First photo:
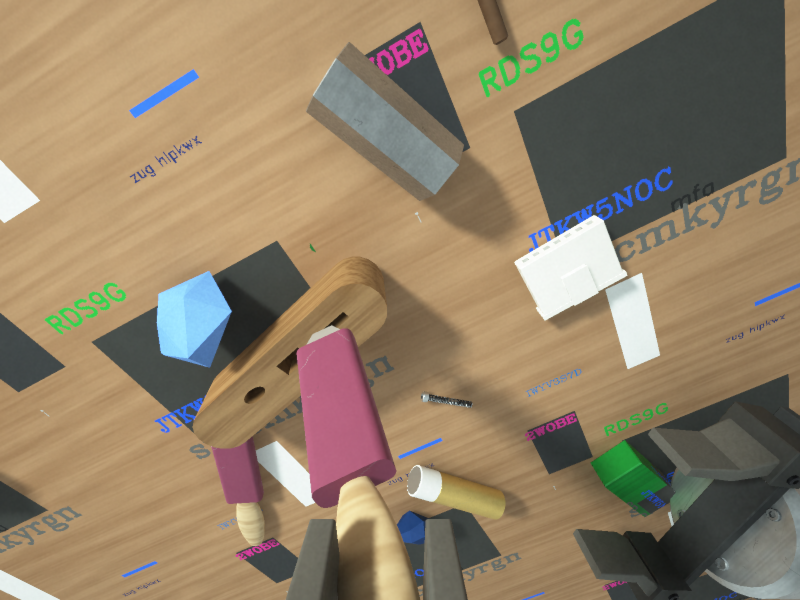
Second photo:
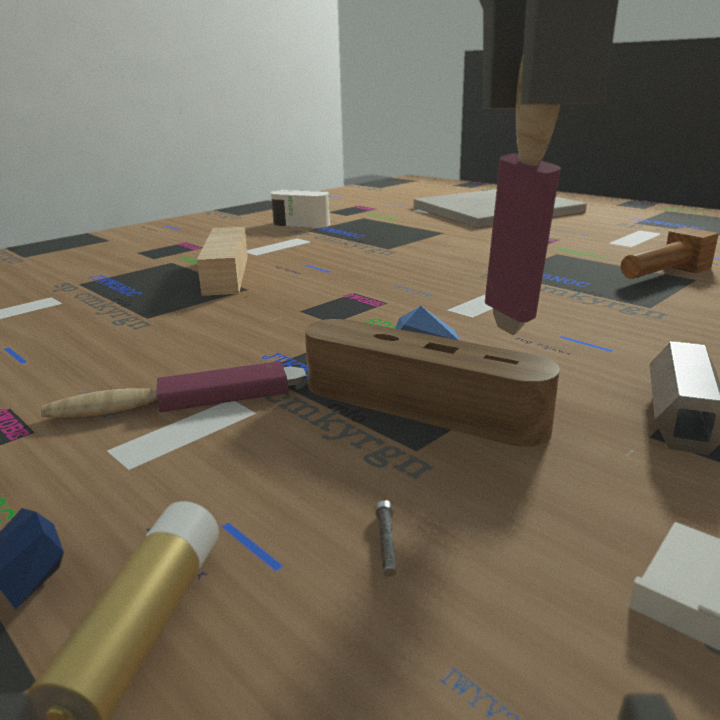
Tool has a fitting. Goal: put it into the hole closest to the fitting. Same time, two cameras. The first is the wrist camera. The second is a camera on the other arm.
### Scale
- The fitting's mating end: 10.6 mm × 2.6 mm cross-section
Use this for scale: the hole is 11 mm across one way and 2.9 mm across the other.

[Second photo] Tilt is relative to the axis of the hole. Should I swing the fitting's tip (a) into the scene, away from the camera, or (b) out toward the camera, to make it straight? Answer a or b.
b
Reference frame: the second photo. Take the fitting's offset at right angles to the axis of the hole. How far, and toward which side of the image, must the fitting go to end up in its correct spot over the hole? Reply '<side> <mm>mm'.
left 1.1mm
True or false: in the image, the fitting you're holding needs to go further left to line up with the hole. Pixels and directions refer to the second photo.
True
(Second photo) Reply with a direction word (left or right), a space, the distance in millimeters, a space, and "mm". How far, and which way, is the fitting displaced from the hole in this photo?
right 1.1 mm
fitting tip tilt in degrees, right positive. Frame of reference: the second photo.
-3
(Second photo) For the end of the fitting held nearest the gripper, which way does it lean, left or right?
right
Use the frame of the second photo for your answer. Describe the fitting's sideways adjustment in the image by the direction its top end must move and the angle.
Left, 3°
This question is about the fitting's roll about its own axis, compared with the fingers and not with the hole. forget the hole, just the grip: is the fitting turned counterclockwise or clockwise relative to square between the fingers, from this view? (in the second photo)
counterclockwise
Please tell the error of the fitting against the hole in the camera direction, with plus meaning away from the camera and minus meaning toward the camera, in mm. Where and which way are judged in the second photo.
+3.9 mm
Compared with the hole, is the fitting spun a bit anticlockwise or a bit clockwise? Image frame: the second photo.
clockwise
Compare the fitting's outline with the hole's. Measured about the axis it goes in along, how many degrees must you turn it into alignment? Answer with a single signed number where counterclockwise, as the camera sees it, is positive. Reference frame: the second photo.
+23 degrees
